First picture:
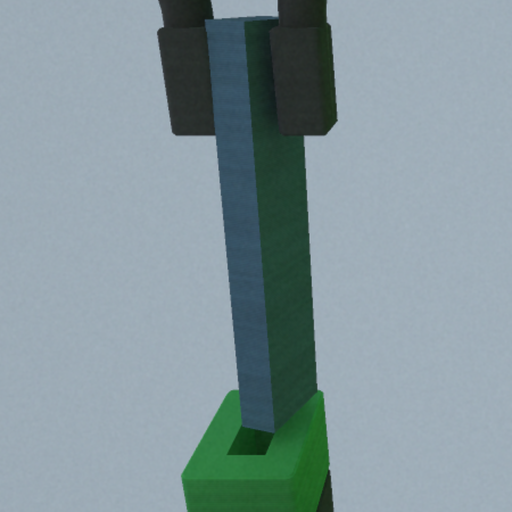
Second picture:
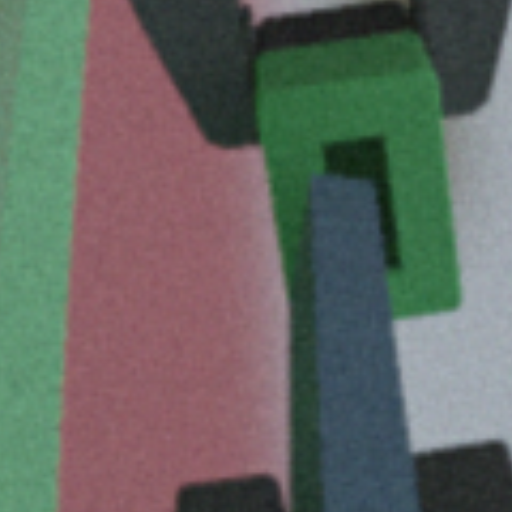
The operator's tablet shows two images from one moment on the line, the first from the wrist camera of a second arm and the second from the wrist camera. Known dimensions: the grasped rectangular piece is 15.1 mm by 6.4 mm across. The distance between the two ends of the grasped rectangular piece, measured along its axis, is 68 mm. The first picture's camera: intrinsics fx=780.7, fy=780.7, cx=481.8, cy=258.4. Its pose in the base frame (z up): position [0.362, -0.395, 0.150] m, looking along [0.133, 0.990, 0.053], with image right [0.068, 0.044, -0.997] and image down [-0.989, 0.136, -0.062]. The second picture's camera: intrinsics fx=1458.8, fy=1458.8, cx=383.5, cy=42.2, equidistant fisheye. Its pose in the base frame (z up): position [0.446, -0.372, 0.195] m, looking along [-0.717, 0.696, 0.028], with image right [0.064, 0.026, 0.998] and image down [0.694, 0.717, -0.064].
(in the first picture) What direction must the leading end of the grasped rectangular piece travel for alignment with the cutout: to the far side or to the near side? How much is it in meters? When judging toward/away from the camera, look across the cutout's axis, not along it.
0.001 m to the near side
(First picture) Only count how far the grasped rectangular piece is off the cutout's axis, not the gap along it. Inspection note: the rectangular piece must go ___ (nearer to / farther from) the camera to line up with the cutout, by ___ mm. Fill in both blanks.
Nearer to, 1 mm
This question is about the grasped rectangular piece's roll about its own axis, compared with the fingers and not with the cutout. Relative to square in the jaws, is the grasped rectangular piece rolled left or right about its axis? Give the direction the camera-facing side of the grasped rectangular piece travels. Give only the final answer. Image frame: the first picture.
left
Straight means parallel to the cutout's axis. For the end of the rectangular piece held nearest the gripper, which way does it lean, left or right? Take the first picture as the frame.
right
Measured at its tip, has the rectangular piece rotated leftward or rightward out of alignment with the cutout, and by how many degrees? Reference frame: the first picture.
Leftward, 2°
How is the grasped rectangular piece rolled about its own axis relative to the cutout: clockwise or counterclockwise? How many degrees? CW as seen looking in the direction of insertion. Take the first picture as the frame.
17° clockwise
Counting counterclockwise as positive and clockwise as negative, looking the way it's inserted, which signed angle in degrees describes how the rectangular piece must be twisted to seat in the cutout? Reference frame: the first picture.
17°
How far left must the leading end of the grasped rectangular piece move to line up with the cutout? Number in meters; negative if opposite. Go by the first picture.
0.004
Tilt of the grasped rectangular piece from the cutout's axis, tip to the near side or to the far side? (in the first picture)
near side
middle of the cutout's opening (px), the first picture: (257, 428)
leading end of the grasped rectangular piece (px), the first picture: (281, 408)
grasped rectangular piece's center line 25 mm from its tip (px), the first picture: (272, 280)
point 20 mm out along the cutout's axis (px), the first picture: (245, 329)
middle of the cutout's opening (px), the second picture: (362, 207)
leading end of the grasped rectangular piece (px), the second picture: (330, 244)
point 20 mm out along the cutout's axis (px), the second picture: (376, 283)
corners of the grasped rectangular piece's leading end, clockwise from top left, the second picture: (310, 173), (373, 182), (348, 312), (288, 304)
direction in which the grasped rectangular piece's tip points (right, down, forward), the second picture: [-0.06, -0.28, 0.96]
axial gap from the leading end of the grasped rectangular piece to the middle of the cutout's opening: 0.003 m
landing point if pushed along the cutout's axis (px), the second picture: (328, 234)
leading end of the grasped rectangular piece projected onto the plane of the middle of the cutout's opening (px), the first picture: (282, 421)
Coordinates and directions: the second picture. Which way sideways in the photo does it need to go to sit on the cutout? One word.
right
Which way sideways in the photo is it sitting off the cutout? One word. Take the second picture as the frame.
left
